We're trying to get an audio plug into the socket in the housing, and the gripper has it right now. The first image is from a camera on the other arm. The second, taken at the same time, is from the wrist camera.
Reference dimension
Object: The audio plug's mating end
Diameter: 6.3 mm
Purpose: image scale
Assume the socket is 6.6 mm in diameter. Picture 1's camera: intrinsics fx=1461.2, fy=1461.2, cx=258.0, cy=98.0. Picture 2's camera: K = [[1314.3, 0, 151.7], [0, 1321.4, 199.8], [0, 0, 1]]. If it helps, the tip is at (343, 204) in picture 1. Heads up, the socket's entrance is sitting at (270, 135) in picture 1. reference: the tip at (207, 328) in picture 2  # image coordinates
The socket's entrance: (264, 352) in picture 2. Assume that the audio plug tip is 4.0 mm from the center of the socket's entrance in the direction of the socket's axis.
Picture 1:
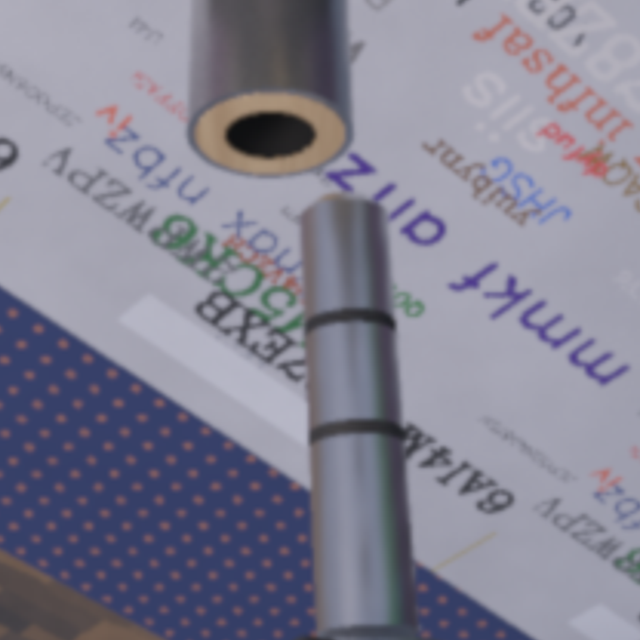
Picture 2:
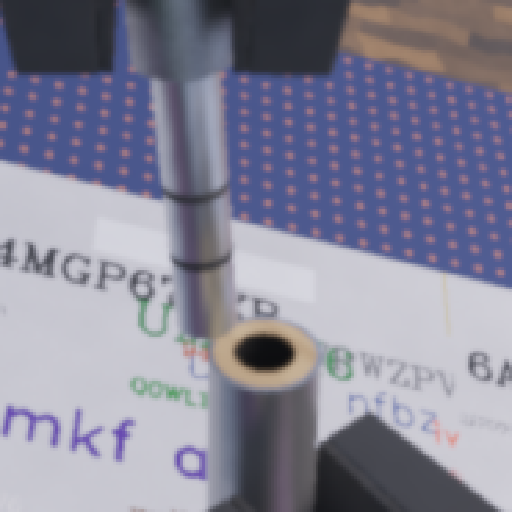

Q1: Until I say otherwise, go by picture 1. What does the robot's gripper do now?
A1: Swing the audio plug's tail end 5° nearer to the camera, pivoting on its tip. Move the audio plug 5 mm to the left and 3 mm nearer to the camera. Then guide it straight in.
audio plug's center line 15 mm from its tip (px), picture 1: (355, 410)
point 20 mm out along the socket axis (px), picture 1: (271, 401)
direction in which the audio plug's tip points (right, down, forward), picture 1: [-0.03, -0.88, 0.48]
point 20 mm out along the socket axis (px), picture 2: (270, 190)
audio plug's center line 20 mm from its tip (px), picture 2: (192, 155)
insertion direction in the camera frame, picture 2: [0.02, 0.83, 0.55]
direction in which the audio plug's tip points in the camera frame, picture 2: [0.09, 0.86, 0.51]
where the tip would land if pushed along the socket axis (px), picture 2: (207, 358)
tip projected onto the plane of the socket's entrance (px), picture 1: (341, 157)

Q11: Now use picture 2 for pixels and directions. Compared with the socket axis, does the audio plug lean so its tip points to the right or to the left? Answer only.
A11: right
